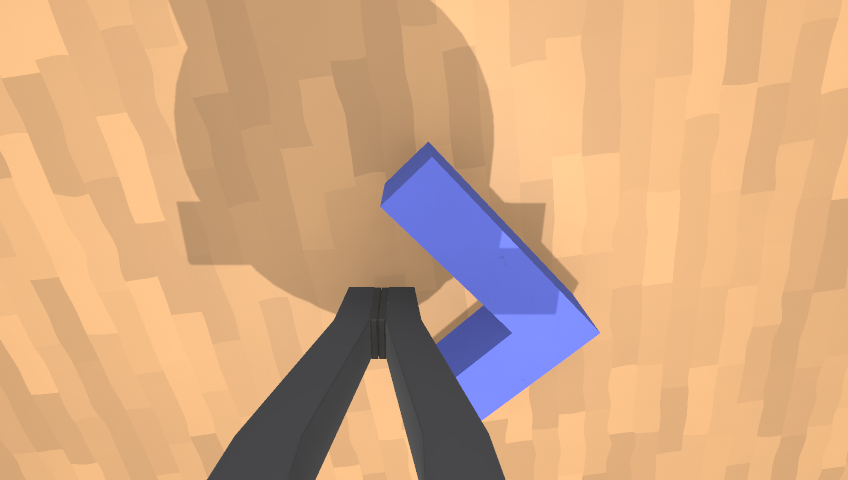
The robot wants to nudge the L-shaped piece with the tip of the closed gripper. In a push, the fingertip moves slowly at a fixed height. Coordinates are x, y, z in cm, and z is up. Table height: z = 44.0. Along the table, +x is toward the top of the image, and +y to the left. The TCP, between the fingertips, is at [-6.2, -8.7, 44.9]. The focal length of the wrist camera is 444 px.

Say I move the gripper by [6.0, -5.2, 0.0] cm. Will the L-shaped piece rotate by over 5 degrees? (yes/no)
yes

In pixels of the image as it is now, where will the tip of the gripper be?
[535, 141]

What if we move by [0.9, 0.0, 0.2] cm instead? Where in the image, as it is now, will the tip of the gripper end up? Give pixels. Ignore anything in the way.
[381, 287]

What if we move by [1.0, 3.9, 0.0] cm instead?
[272, 283]

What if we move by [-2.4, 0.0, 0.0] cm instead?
[384, 357]

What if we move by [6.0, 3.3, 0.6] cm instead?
[268, 148]

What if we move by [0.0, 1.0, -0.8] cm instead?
[356, 294]
